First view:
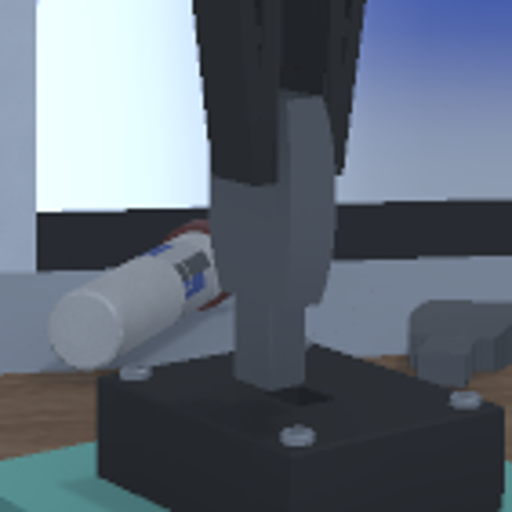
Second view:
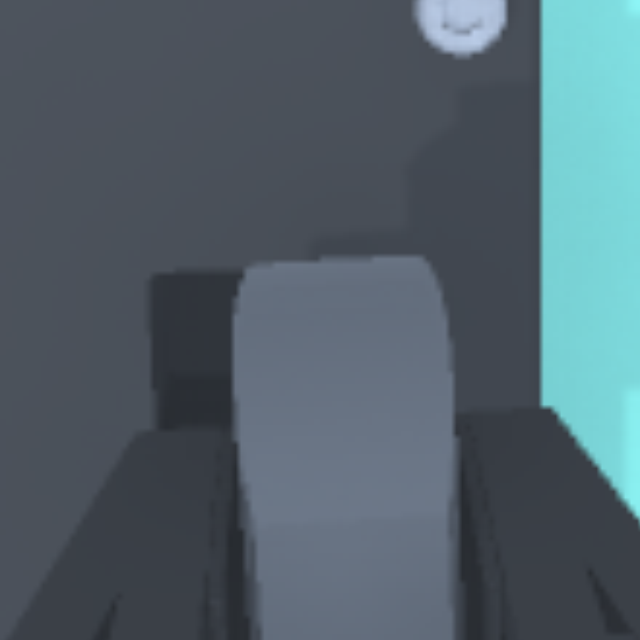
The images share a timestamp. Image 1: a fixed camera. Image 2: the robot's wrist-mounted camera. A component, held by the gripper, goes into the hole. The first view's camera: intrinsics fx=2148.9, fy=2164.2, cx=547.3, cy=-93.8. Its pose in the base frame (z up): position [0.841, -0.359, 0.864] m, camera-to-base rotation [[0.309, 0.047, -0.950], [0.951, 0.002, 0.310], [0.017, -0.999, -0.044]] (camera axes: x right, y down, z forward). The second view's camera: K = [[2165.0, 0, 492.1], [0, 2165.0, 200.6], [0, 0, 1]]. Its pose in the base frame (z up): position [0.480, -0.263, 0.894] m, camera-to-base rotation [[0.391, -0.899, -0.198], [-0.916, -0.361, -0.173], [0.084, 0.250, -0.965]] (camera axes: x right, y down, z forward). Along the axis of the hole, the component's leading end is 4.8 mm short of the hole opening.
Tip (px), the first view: x=269, y=380
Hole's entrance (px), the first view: x=298, y=395
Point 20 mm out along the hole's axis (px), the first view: x=299, y=293
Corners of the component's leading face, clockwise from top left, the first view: x=234, y=378, x=267, y=371, x=304, y=383, x=270, y=391
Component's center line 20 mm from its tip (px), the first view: x=270, y=276
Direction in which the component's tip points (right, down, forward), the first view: [-0.02, 1.00, 0.05]
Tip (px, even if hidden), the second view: x=340, y=344
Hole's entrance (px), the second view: x=216, y=360
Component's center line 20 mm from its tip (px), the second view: x=346, y=450
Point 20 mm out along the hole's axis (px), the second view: x=203, y=465
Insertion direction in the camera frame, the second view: [-0.08, -0.25, 0.96]
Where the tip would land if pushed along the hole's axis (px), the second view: x=338, y=322
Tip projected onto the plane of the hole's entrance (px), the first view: x=268, y=406
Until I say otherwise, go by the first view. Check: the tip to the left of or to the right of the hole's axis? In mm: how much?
5.7 mm left
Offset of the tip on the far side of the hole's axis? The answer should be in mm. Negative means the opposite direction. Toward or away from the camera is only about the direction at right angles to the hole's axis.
-6.9
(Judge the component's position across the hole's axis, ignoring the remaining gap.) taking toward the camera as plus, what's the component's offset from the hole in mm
+6.9 mm
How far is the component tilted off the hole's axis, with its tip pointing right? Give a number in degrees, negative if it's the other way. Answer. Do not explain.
0
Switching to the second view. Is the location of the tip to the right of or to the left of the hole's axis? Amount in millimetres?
8.4 mm right
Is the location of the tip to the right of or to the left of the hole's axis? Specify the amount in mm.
8.4 mm right
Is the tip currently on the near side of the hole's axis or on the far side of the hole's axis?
Near side
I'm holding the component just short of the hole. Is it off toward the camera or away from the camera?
It's off toward the camera.
